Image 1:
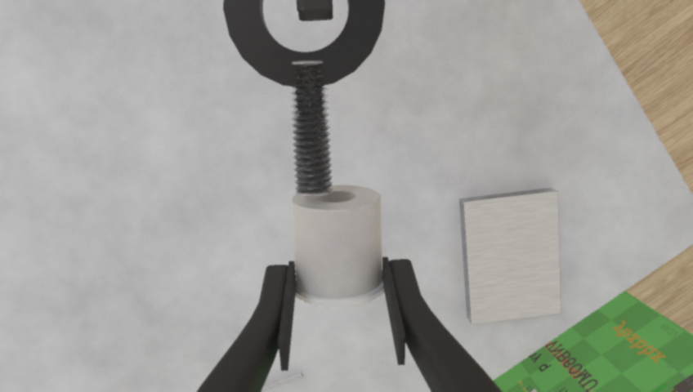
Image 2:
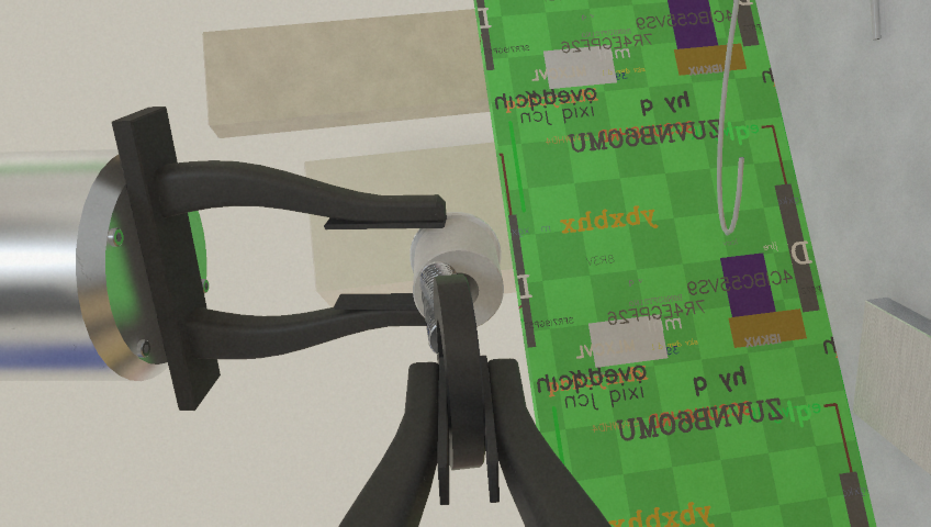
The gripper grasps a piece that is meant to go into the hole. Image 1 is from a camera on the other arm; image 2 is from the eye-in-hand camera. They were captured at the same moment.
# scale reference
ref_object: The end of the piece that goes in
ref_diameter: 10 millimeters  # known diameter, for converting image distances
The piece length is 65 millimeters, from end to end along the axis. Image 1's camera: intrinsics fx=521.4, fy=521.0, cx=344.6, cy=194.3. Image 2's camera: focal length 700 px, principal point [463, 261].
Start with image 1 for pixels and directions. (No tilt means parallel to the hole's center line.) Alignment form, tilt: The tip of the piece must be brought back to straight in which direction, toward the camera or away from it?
The tip must be brought back 4° away from the camera.
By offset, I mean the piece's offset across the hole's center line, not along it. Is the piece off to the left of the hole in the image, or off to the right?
It's off to the left.
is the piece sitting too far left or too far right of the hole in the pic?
too far left
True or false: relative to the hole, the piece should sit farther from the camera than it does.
True
